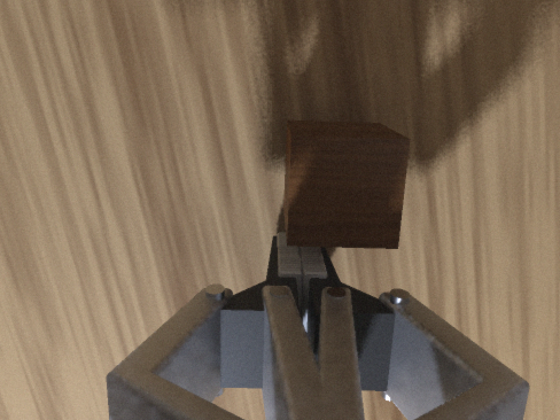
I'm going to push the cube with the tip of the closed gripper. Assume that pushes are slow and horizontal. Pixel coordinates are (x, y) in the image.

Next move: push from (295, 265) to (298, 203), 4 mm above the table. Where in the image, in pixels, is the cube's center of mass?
(337, 178)

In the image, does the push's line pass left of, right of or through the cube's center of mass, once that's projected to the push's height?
Left of it

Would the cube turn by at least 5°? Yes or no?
Yes
